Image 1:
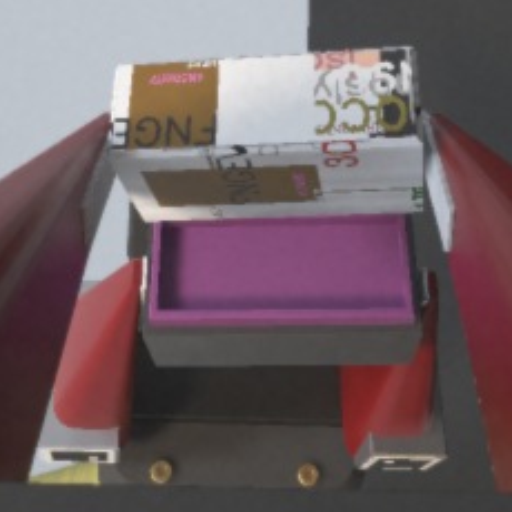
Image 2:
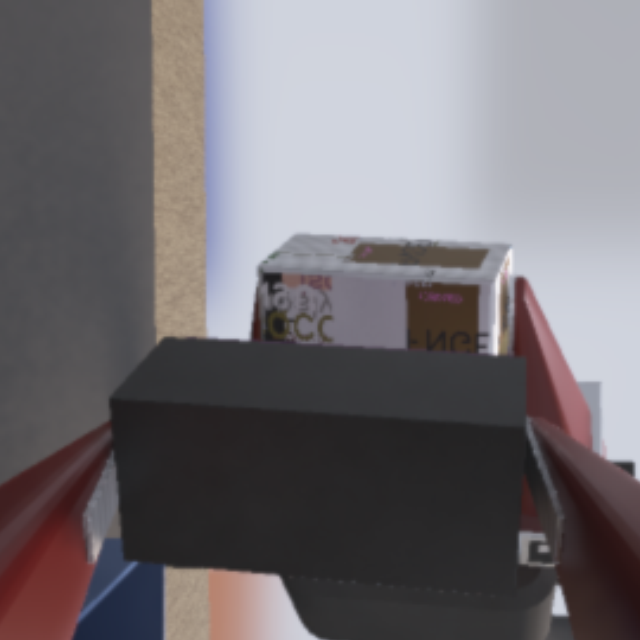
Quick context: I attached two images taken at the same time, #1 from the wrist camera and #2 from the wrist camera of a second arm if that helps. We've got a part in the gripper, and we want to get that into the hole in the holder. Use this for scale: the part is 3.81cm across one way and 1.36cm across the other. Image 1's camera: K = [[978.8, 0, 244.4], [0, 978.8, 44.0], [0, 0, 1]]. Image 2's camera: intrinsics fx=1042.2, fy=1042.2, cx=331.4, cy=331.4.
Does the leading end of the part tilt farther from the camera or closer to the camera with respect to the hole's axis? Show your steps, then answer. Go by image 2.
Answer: Leading end at (372, 315)
20 mm back along its center line: (400, 277)
If it were straight, that would be at (387, 277)
The difference has a component of 4.6 px closer to the camera
At about 5.45 px/mm, that's 4.6 / 5.45 = 0.8 mm
Its back end leans asin(0.8 / 20) = 2° that way, so its leading end points farther from the camera
=> Farther

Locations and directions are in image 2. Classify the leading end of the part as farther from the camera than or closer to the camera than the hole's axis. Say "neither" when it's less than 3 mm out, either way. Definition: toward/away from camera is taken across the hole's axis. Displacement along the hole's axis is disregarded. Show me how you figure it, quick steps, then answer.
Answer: Leading end at (372, 315), hole at (346, 408)
Gap along the axis ≈ 29.1 mm
Pushed straight in, it lands at (342, 389)
Its miss has a component of 15.8 px closer to the camera
Scale that way ≈ 6.85 px/mm
Offset = 15.8 / 6.85 = 2.3 mm
=> neither

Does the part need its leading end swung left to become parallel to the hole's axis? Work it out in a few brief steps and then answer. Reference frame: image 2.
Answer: Leading end at (372, 315)
20 mm back along its center line: (400, 277)
If it were straight, that would be at (387, 277)
The difference has a component of 11.7 px right
At about 5.74 px/mm, that's 11.7 / 5.74 = 2.0 mm
Its back end leans asin(2.0 / 20) = 6° that way, so its leading end points left
=> No

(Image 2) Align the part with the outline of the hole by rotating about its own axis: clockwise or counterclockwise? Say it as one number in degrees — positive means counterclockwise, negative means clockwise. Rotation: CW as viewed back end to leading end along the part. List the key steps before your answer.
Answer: Across its leading end, its midline runs from (262, 307) to (489, 323)
Matched to the hole, that would run from (262, 305) to (489, 326)
So it's rolled about 1° clockwise
=> 1
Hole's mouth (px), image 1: (280, 262)
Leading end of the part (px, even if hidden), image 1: (282, 173)
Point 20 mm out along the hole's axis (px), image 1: (279, 215)
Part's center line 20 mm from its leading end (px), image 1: (262, 104)
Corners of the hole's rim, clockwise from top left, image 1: (161, 219), (399, 216), (407, 308), (156, 310)
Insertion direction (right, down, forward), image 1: [0.04, 0.53, 0.84]
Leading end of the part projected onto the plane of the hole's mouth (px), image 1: (283, 247)

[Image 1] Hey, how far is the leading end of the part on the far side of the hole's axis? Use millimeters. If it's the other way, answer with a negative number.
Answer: 2.6

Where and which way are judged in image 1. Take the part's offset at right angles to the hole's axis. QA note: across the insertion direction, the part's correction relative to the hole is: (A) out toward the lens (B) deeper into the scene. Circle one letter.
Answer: A
